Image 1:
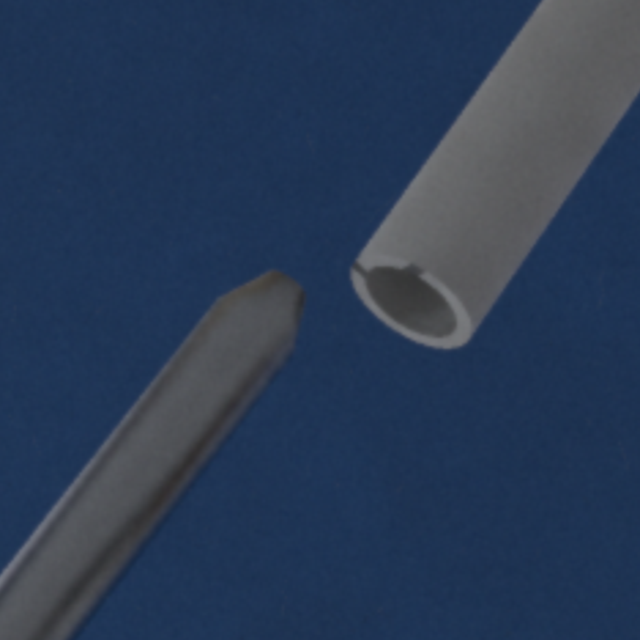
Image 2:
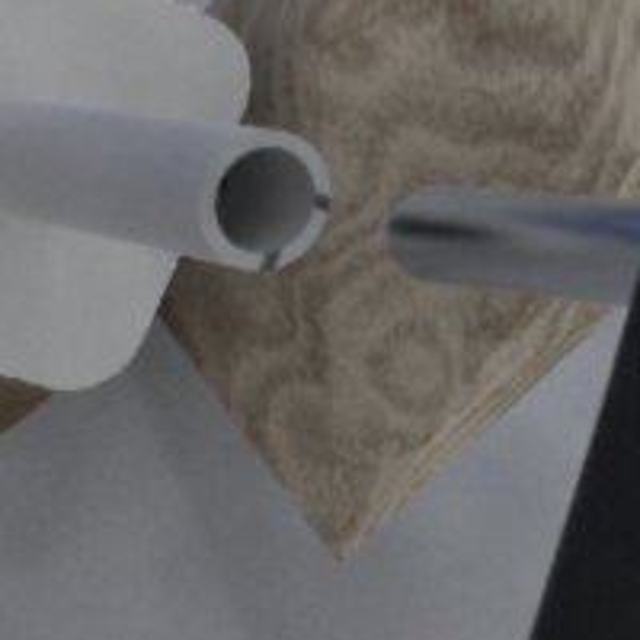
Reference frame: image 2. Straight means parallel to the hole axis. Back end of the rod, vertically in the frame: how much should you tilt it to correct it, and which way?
3°, down
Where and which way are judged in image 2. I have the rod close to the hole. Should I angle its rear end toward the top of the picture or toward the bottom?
Bottom
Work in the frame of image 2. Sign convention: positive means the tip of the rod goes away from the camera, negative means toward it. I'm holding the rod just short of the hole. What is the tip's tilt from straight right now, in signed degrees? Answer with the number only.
-2
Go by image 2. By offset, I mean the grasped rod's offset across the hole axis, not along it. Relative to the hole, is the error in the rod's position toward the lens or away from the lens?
Away from the lens
